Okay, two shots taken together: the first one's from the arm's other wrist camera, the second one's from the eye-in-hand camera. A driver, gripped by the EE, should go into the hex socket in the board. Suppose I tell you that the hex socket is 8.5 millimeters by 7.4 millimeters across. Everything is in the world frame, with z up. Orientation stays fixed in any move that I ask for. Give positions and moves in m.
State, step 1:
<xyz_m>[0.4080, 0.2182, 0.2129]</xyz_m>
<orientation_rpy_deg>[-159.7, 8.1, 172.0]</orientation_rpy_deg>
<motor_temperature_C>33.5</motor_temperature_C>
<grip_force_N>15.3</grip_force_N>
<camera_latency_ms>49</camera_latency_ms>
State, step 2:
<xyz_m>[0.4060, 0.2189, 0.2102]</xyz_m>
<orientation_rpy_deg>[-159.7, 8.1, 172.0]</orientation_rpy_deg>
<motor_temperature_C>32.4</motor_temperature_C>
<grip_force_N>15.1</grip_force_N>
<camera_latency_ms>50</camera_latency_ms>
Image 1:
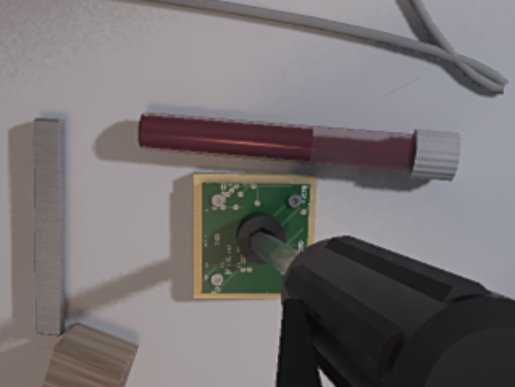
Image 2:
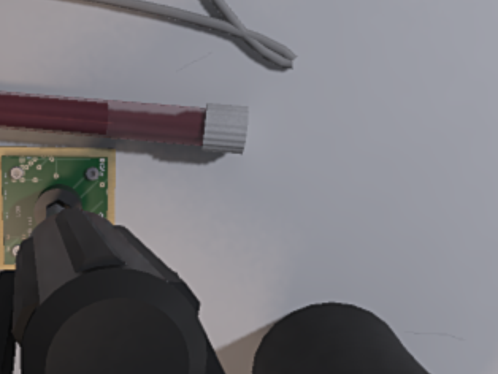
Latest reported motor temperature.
32.4 C

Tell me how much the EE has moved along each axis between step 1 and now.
[-0.0020, 0.0007, -0.0027]

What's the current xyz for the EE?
[0.4060, 0.2189, 0.2102]
